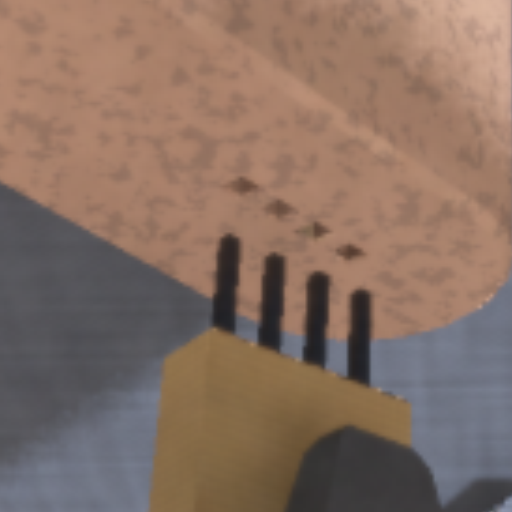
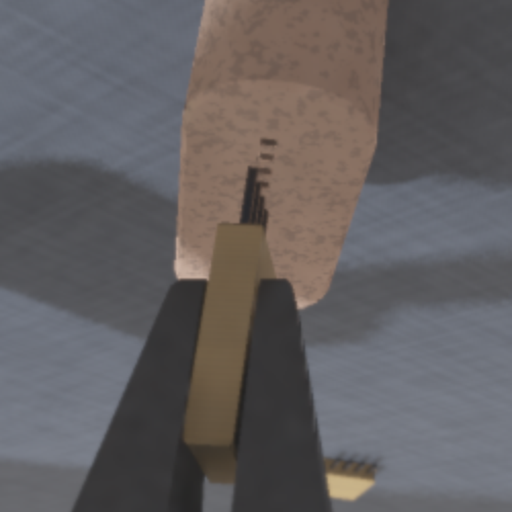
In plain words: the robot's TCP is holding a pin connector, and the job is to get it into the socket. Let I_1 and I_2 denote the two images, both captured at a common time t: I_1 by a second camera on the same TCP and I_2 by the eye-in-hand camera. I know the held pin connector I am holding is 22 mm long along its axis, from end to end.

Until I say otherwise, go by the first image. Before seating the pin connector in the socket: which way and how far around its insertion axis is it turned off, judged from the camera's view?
counterclockwise 11°
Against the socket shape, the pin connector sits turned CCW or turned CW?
CCW
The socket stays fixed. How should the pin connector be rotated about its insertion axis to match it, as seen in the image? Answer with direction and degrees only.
clockwise 11 degrees
